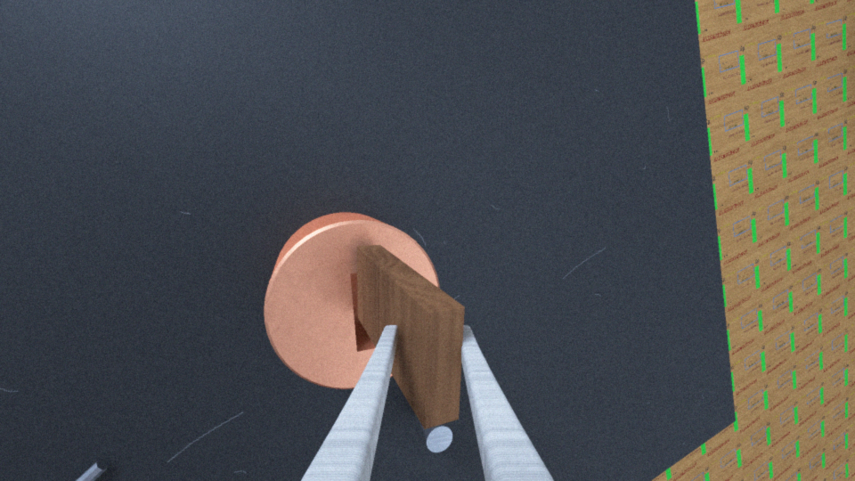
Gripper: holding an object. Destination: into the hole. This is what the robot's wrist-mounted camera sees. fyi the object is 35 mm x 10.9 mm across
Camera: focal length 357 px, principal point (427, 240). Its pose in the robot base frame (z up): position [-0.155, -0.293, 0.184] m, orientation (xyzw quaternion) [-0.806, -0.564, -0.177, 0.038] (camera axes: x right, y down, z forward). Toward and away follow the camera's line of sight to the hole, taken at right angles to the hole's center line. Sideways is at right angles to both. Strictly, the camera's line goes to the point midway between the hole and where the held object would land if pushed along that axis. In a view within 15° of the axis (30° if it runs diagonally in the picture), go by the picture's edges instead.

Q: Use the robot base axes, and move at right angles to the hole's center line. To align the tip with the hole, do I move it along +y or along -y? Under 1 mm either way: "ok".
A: -y

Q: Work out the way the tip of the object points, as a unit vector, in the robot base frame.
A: [-0.10, -0.06, -0.99]

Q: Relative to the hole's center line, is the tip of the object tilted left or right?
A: Left

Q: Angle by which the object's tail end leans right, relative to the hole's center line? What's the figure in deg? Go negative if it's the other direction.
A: 3

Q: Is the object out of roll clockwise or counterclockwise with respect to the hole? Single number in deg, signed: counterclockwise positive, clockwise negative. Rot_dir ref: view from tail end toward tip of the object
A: -3

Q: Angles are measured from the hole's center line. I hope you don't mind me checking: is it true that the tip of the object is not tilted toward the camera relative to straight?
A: No

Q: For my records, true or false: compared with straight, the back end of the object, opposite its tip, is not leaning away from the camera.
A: False

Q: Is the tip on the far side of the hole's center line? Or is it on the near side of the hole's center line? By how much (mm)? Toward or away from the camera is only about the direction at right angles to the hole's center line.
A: Near side, 14.6 mm

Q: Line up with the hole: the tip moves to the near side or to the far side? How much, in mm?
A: Far side, 14.6 mm

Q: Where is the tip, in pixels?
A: (368, 281)

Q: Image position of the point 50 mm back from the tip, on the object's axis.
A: (406, 325)

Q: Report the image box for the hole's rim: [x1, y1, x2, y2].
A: [350, 269, 388, 351]

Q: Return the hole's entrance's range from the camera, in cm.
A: 18.1 cm

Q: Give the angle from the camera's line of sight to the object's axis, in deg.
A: 24°

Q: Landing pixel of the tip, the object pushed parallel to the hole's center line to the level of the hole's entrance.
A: (367, 279)

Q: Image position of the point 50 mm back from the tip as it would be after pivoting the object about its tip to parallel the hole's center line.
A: (394, 317)

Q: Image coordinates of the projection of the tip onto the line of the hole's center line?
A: (371, 313)

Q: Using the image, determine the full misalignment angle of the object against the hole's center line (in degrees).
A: 7°
